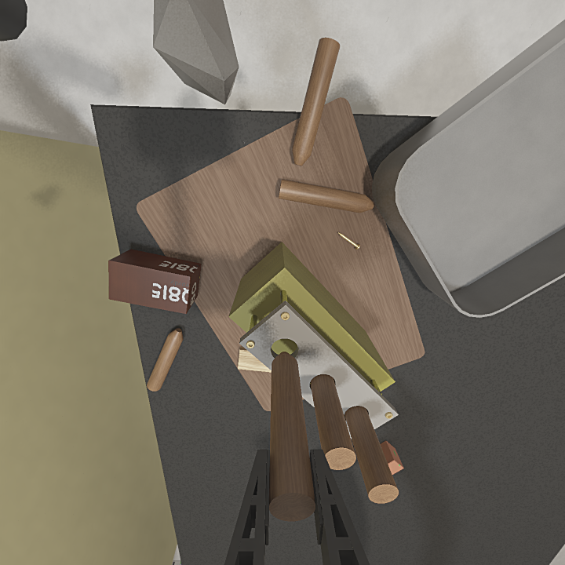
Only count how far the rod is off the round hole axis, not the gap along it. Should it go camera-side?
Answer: Yes.
